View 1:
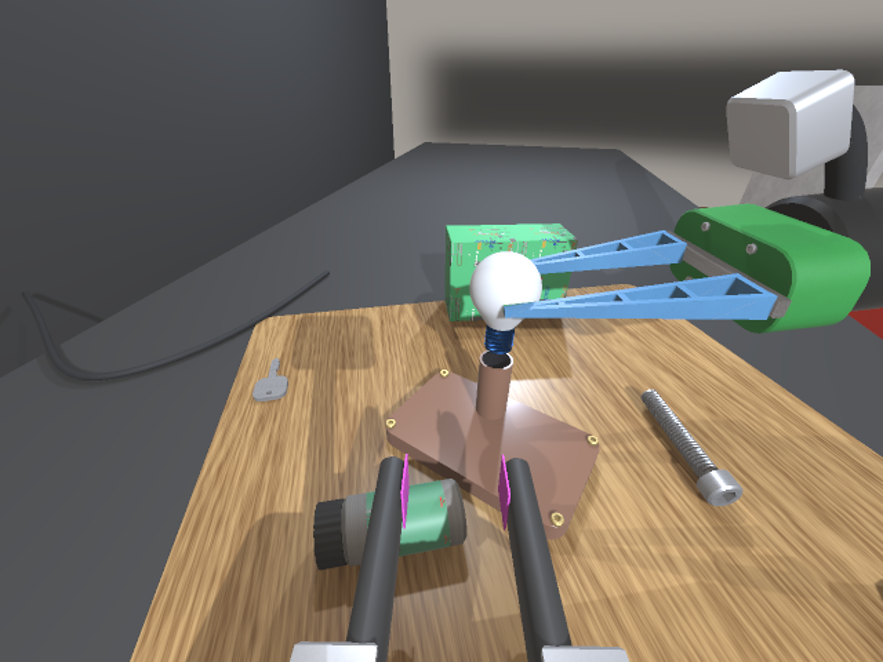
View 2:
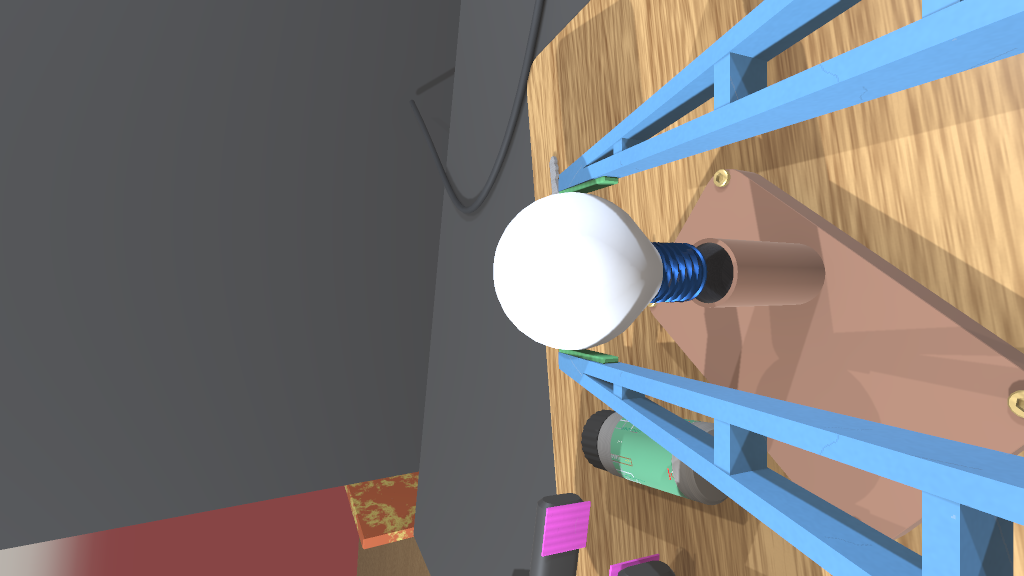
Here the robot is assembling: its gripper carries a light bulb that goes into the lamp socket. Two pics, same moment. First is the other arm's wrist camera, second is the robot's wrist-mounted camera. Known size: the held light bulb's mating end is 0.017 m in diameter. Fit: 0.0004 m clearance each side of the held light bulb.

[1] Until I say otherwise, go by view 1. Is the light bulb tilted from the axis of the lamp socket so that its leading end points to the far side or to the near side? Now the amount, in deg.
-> 0.0°
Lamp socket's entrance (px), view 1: x=496, y=359
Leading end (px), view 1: x=498, y=346
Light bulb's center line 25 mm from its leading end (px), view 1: x=502, y=310
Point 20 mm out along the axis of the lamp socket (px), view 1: x=499, y=332
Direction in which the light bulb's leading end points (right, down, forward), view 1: [-0.01, 0.83, 0.55]
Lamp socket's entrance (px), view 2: x=707, y=272
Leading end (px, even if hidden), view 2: x=685, y=272
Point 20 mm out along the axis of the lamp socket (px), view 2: x=657, y=272
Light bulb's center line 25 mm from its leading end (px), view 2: x=616, y=271
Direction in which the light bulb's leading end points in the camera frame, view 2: [0.87, 0.00, 0.49]
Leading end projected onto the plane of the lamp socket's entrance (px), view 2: x=708, y=273
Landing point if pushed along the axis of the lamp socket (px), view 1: x=496, y=359
